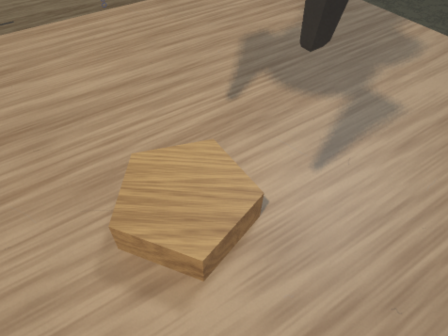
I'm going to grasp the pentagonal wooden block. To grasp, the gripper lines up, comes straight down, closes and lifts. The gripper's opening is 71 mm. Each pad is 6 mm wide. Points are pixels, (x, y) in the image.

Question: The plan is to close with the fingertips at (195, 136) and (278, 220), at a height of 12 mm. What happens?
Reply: It's held firmly, and lifts cleanly.
